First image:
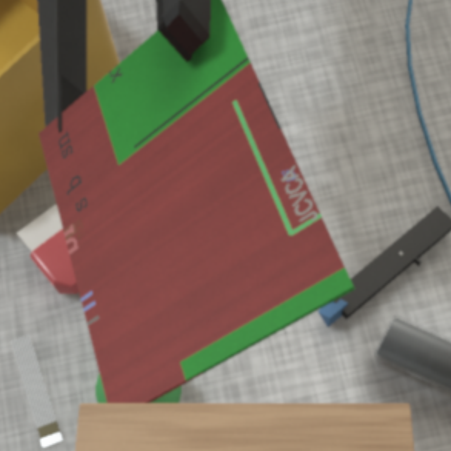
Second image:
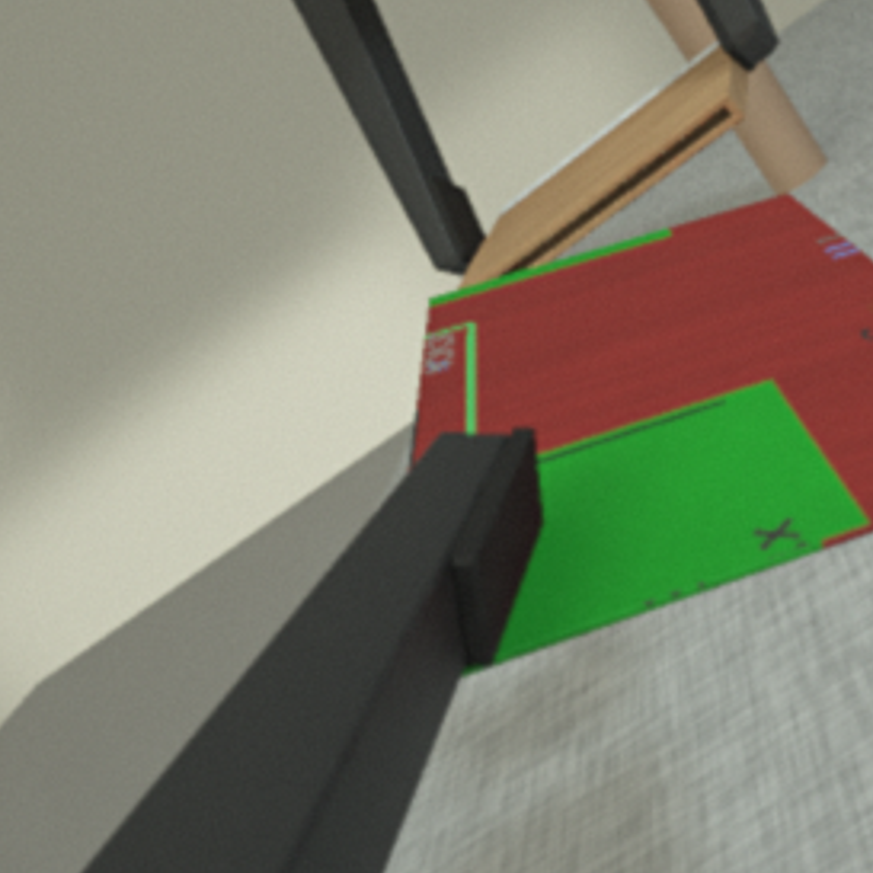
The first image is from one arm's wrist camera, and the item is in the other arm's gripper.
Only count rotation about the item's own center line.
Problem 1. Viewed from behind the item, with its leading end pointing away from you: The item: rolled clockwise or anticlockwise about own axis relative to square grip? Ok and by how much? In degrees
Anticlockwise, 14.1 degrees
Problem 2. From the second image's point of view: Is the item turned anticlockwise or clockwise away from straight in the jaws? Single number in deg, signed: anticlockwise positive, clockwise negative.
+14.1
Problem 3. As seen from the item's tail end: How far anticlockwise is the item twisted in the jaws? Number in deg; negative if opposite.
+14.1
